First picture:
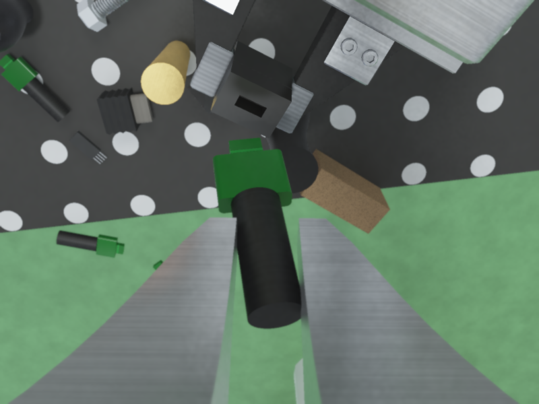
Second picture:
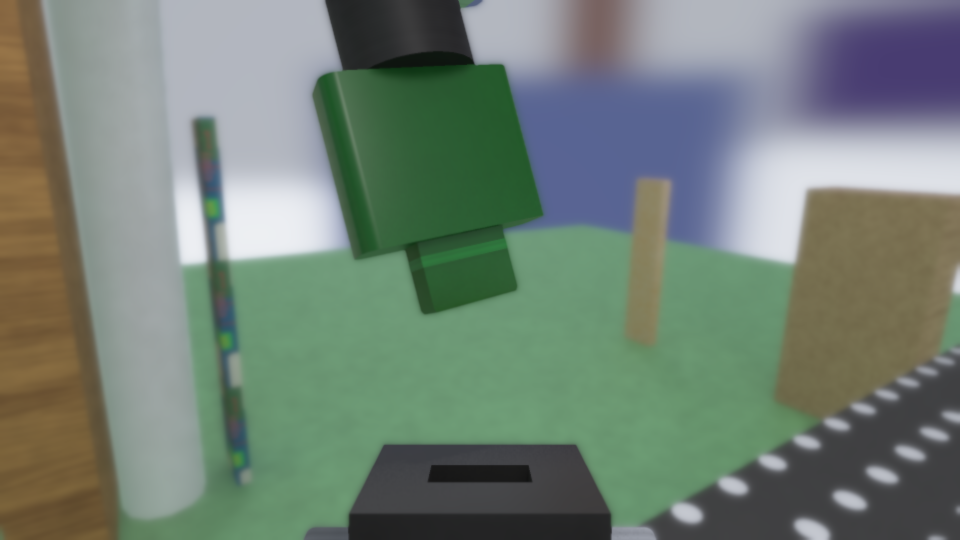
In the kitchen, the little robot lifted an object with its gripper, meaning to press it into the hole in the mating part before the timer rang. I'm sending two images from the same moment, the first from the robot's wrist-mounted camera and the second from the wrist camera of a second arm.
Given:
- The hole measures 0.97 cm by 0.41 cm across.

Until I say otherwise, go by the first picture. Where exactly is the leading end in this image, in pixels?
[244, 143]

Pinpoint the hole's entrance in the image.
[250, 106]

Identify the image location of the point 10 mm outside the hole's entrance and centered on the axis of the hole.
[248, 123]

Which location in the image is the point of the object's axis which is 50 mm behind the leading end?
[271, 287]

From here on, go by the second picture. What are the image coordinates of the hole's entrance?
[479, 473]

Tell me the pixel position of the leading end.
[470, 303]

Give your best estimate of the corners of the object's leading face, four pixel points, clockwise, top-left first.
[424, 315], [499, 294], [516, 291], [437, 313]

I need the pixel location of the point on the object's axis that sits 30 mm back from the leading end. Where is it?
[396, 18]

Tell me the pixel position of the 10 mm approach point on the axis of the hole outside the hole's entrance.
[479, 369]

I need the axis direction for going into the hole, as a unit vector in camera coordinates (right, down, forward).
[0.00, 1.00, 0.03]

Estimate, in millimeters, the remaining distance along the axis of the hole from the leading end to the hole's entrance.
16.0 mm

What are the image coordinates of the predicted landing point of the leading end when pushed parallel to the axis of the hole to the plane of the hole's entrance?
[470, 459]

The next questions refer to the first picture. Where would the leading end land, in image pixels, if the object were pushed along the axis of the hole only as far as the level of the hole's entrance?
[248, 115]

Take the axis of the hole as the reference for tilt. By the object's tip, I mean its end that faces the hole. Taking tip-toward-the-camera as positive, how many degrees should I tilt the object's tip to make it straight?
-8 degrees

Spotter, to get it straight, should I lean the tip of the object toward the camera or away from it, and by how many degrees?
Away from the camera, 8°

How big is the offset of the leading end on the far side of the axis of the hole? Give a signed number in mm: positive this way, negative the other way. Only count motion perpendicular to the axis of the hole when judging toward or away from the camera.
3.5

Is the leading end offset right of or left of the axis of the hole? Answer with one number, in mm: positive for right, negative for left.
-0.2

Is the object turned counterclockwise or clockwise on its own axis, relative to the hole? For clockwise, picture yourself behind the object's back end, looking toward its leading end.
Counterclockwise

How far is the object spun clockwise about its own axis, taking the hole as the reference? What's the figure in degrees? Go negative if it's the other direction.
-27

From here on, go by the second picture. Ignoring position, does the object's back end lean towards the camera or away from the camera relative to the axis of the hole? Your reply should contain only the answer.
Away

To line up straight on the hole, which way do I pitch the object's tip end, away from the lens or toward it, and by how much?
Away from the lens, 3°
